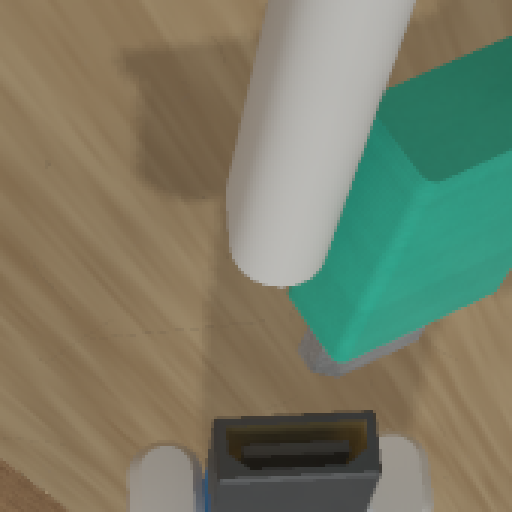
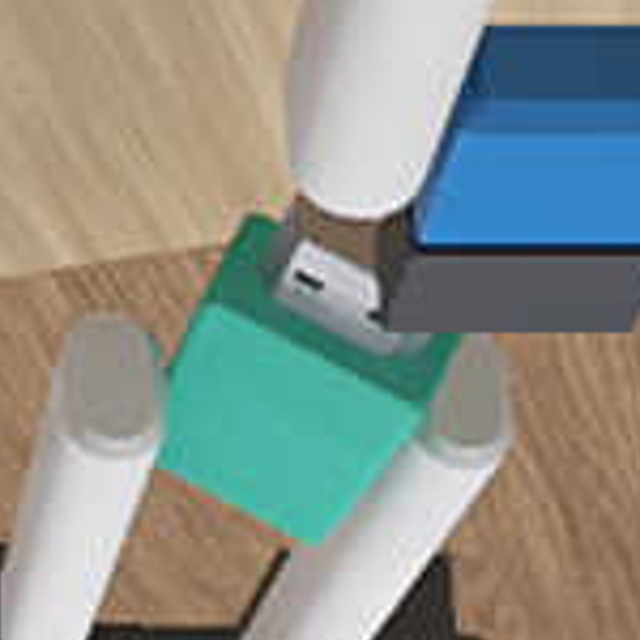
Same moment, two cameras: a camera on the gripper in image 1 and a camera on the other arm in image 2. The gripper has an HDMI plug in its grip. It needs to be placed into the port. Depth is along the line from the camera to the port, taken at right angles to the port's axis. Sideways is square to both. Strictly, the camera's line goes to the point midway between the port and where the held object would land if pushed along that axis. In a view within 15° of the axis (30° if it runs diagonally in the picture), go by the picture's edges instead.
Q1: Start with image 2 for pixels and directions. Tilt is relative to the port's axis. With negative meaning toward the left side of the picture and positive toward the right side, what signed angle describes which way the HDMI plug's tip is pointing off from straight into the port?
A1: +7°
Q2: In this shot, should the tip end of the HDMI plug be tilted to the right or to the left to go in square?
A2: It should be tilted to the left.
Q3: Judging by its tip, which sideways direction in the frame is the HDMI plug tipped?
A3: Right
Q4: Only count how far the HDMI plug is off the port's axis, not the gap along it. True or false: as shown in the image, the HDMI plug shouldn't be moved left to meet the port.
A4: True
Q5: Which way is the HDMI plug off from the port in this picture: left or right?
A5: left
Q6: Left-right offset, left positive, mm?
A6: 9 mm
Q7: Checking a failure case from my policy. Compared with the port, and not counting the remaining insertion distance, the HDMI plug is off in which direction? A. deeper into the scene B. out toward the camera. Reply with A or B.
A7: A
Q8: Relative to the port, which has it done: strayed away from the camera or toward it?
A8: away
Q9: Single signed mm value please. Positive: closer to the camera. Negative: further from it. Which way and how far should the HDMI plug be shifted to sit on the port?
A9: 4
